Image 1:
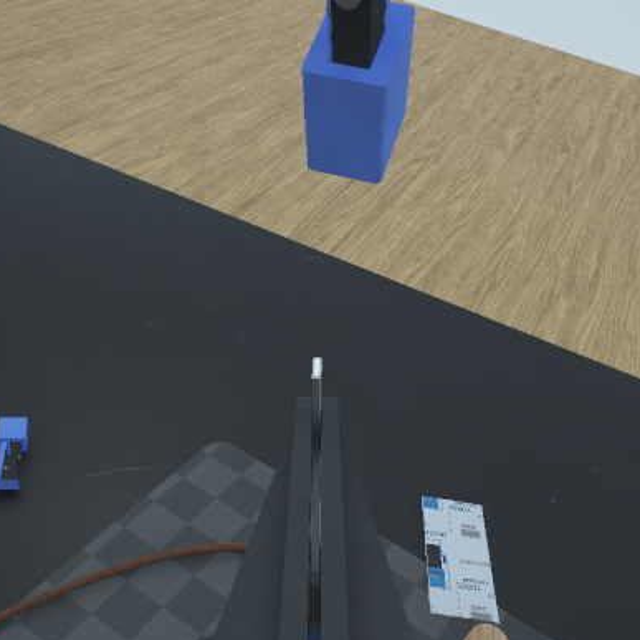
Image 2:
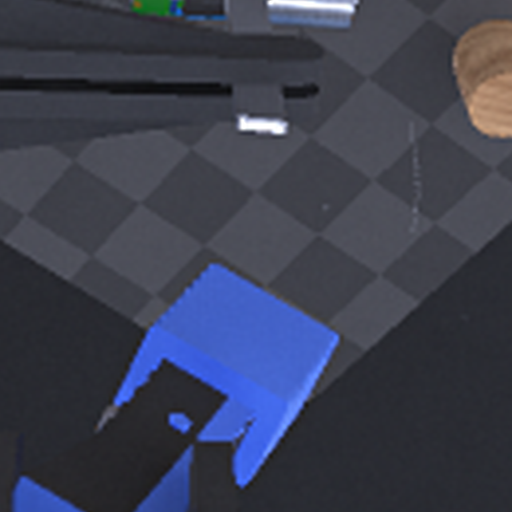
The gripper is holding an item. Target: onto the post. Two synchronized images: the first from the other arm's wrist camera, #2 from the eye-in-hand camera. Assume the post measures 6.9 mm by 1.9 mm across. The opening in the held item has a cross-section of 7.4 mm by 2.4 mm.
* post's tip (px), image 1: (316, 366)
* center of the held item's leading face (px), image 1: (357, 139)
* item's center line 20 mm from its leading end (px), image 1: (359, 33)
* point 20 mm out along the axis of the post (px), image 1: (317, 286)
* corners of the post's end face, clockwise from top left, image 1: (314, 357), (320, 357), (319, 376), (313, 376)
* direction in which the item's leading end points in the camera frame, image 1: [0.02, 0.45, 0.89]
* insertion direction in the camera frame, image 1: [-0.01, 0.75, 0.66]
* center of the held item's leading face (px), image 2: (255, 338)
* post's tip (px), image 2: (261, 126)
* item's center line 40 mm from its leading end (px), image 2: (127, 493)
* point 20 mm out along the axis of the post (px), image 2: (268, 185)
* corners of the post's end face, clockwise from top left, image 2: (239, 119), (284, 124), (283, 133), (238, 128)
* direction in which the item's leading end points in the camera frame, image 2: [0.38, -0.43, 0.82]
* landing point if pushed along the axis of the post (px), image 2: (239, 167)
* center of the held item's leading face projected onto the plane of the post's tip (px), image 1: (347, 373)
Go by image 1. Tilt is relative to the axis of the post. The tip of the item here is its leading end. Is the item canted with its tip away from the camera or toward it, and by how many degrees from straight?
Tip away from the camera, 22°
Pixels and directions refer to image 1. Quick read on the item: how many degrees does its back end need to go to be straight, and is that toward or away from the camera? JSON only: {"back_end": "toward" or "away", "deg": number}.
{"back_end": "away", "deg": 22}
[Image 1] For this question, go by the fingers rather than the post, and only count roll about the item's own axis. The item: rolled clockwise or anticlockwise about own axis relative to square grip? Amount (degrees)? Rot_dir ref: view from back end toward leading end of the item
clockwise, 20°
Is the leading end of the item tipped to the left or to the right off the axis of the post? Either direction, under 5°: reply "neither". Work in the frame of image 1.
neither
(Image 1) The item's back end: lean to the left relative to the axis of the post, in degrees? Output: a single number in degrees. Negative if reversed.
1
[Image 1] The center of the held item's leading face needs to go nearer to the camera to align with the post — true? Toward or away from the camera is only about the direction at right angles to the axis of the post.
no
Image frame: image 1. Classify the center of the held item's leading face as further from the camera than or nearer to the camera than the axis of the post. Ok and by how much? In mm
nearer, 2.2 mm
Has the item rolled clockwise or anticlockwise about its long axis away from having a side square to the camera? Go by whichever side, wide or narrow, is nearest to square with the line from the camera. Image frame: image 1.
clockwise
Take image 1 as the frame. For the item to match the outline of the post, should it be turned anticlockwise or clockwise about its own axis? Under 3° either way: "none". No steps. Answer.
anticlockwise
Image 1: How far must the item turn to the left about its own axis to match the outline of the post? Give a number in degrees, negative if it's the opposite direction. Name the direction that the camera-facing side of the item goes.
-16
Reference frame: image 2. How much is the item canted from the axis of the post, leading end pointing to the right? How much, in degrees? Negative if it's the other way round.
21
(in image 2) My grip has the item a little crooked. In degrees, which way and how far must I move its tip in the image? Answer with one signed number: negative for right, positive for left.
21°
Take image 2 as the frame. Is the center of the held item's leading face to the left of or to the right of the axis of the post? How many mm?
left, 3.7 mm
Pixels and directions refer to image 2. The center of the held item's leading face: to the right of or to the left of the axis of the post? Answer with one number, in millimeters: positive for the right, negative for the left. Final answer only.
-3.7
